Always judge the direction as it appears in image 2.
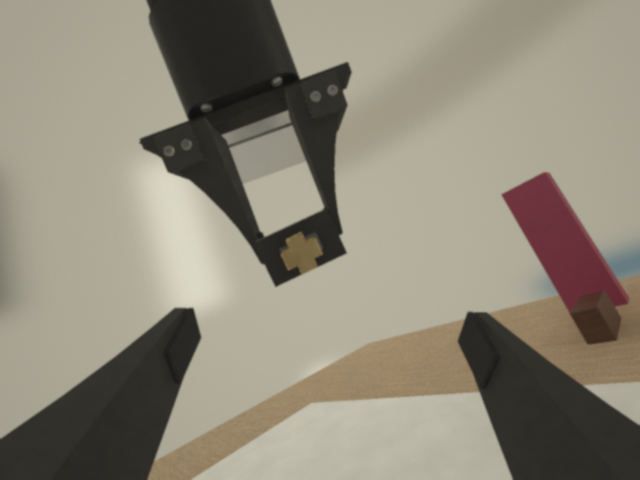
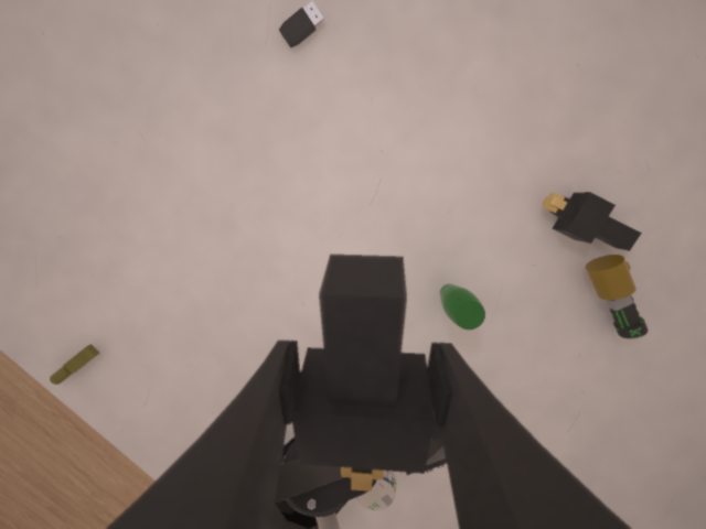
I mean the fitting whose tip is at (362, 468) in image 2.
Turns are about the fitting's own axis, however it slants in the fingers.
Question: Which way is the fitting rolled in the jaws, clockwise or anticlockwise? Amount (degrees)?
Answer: Clockwise, 4°
